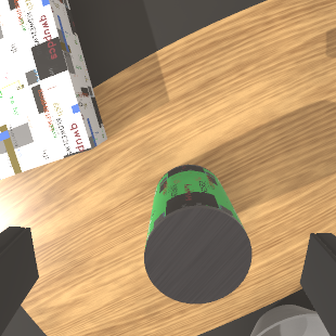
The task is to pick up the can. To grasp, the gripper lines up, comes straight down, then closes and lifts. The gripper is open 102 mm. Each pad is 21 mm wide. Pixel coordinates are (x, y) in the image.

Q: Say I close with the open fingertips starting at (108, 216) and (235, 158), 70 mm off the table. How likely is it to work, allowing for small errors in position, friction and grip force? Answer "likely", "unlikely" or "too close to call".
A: unlikely
